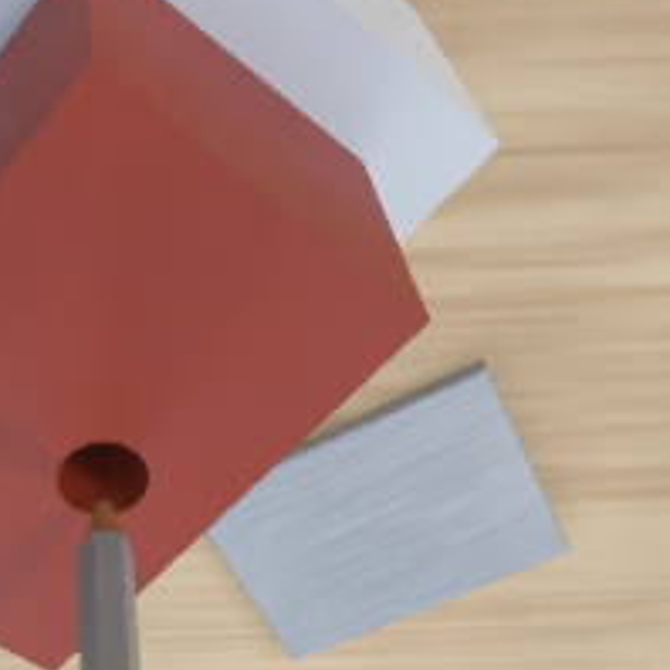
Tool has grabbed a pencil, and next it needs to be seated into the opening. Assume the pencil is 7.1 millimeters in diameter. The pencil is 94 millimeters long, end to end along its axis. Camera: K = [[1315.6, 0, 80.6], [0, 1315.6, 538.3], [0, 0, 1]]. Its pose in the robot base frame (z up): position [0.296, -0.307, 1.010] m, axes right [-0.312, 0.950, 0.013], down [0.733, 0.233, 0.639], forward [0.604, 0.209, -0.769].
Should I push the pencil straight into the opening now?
Yes. It's lined up and straight, so push it straight in.
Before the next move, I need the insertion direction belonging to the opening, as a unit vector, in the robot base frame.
[0.00, 0.00, -1.00]
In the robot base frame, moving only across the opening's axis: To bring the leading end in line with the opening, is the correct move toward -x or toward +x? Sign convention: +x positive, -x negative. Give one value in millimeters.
-1.1
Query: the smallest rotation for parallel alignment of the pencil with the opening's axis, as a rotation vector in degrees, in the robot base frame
[0, 0, 0]
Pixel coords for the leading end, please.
x=102, y=493
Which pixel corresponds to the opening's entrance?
x=102, y=479
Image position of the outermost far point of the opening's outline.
x=104, y=515
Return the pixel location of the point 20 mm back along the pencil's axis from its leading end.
x=106, y=594
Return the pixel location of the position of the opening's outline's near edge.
x=101, y=441
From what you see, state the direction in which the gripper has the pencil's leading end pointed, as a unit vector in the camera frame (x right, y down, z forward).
[-0.01, -0.64, 0.77]
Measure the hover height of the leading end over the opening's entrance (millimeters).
1.6 mm
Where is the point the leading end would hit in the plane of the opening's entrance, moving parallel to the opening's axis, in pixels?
x=102, y=486
